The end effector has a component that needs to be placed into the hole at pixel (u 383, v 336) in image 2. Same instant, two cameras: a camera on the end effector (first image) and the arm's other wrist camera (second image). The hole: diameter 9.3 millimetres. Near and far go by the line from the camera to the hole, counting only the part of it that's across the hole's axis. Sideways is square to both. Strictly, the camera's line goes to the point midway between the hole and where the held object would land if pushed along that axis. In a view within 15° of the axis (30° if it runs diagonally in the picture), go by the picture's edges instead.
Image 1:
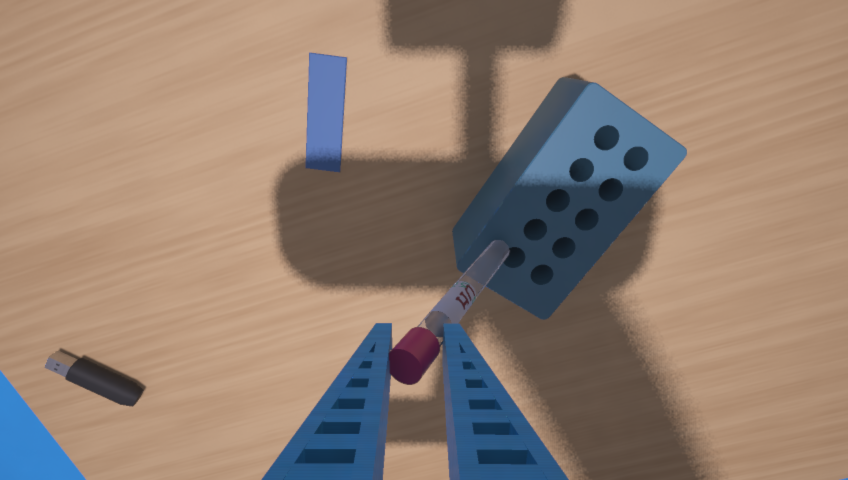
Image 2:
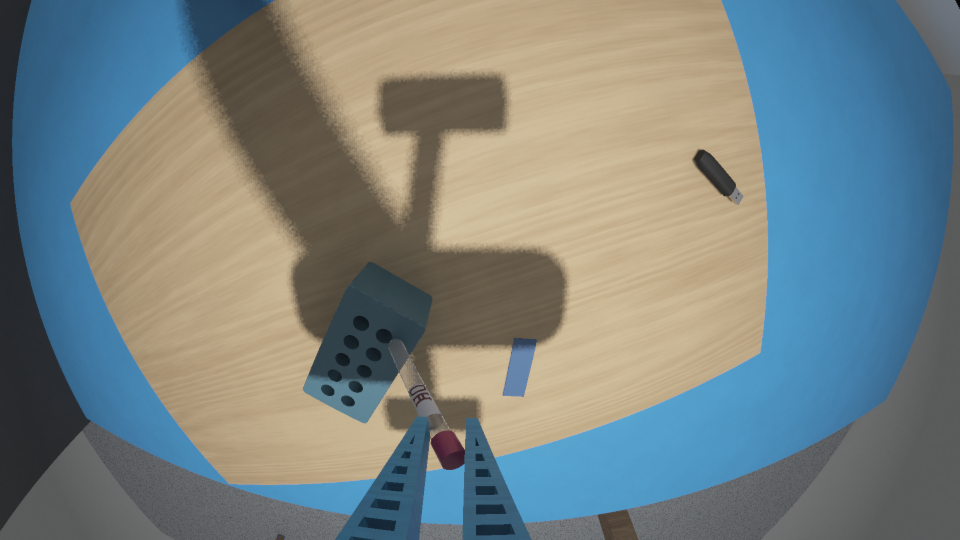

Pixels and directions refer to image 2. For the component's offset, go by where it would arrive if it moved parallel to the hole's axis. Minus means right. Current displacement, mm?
-7.5 mm
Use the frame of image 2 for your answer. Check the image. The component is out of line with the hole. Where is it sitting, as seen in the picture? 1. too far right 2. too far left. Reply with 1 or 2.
1
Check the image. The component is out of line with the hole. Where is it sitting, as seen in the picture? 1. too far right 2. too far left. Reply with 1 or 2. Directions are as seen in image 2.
1
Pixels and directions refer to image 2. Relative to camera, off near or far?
Far
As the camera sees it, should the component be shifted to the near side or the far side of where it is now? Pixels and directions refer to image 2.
the near side
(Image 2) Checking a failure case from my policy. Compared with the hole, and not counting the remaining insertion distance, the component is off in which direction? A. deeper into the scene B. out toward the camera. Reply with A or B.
A
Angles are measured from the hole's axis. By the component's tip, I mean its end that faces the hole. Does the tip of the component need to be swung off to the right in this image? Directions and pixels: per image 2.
Yes.
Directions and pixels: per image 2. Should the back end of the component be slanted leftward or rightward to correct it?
It should be slanted leftward.
